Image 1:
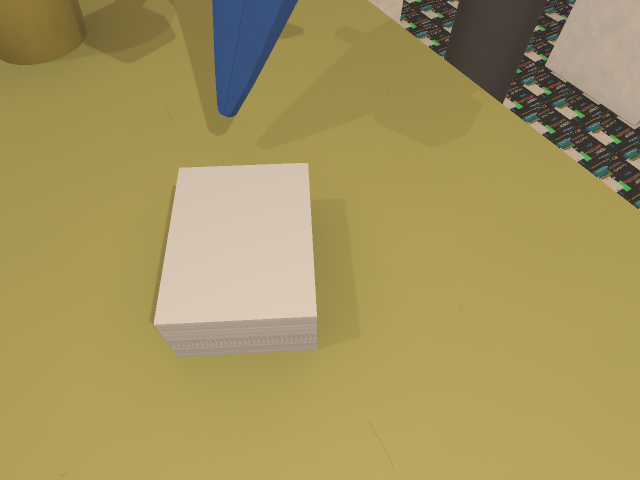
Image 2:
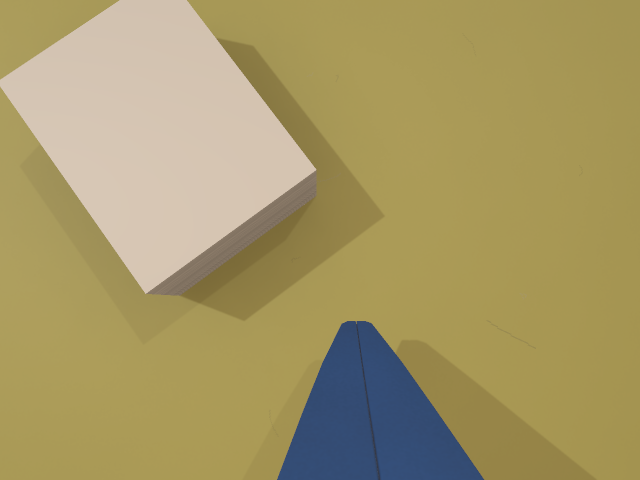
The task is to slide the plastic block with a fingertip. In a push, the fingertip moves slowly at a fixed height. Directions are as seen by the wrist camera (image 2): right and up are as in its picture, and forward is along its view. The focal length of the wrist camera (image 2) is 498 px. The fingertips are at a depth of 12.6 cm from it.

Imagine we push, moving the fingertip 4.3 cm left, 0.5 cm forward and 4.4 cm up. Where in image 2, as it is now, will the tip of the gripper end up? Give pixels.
[191, 157]

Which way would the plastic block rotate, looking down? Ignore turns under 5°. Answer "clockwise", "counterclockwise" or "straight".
straight
